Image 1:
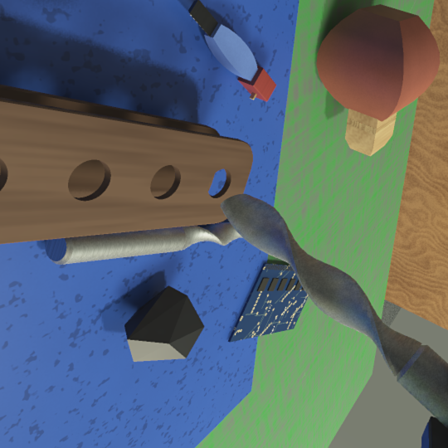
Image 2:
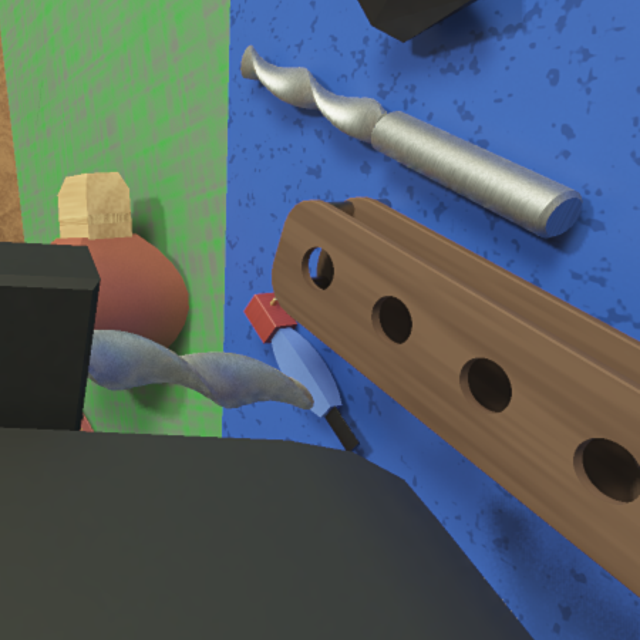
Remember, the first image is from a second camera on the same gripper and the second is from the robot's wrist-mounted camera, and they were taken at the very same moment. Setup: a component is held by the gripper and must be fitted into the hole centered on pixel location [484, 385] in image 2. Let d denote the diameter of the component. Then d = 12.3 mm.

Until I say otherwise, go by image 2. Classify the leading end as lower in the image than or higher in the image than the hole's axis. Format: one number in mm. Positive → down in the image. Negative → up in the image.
-4.9
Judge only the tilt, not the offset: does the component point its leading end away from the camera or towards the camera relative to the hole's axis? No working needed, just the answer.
Away
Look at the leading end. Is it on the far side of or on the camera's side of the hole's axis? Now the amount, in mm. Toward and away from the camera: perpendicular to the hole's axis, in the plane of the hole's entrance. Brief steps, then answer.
Image 2: leading end at (294, 392), hole at (484, 385)
Image 1: leading end at (235, 201), hole at (90, 180)
Let g be the gap along the axis, d the offset away from image 2's camera, and s the offset downward in image 2
s ≈ -4.9 mm
In image 2 it looks 36.4 mm out along the axis: 0.65 g + 0.76 d + 0.01 s = 36.4
In image 1 it looks -13.4 mm across the axis (down is positive): -0.92 d - 0.4 s = -13.4
Solving: g = 36.6 mm, d = 16.7 mm
Answer: Far side, 16.7 mm
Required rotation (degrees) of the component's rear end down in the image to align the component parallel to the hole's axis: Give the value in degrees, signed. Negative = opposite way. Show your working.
Leading end at (294, 392)
50 mm back along its center line: (117, 360)
If it were straight, that would be at (99, 421)
The difference has a component of 55.2 px up in the image
At about 4.9 px/mm, that's 55.2 / 4.9 = 11.3 mm
Its rear end leans asin(11.3 / 50) = 13° that way, so its leading end points down in the image
Answer: 13
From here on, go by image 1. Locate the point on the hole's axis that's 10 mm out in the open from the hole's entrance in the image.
(116, 193)
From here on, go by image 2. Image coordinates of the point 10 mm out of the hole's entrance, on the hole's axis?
(450, 391)
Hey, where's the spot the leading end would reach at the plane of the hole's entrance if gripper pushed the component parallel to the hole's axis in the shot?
(418, 374)
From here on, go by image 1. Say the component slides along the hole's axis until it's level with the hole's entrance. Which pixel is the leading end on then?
(143, 157)
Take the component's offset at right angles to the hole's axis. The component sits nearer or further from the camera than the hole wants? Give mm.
Further, 11.9 mm.
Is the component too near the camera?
No
